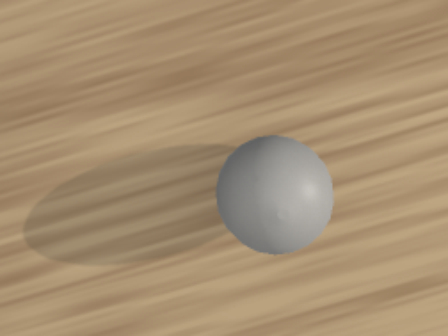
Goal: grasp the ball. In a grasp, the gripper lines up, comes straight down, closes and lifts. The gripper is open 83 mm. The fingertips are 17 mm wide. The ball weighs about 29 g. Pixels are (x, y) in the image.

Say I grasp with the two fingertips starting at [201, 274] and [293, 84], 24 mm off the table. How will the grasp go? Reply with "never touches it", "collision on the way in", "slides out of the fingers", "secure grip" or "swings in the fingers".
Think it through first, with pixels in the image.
Way in: clear.
The fingers overlap it by 21 mm from their tips.
Width at the pads: 43 mm
Once gripped, the pads press on it about 15° from head-on.
Weight: about 29 g
Center of mass: [274, 194], 12 mm horizontally from the middle of where it's gripped
The pads can hold that.
Answer: secure grip
